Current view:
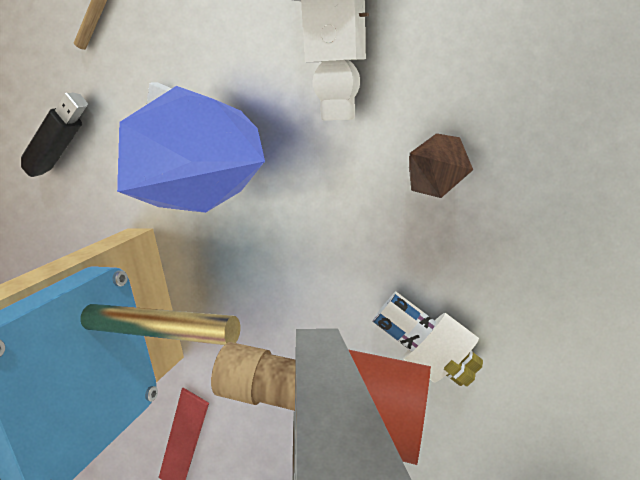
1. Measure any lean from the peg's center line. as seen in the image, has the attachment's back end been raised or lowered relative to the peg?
it's been lowered.
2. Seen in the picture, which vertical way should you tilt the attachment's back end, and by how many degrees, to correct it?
Up, 5°
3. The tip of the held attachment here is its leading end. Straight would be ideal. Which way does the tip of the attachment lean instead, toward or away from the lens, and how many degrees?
Toward the lens, 9°
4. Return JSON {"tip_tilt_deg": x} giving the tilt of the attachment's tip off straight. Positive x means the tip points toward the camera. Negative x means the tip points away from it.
{"tip_tilt_deg": 9}
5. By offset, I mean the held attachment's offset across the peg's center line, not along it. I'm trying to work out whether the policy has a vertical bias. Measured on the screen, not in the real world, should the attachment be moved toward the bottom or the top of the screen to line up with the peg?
Top
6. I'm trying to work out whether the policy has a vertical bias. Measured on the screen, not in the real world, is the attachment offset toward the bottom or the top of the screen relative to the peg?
Bottom
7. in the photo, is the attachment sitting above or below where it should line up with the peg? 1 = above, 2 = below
2
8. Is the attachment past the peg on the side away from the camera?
No
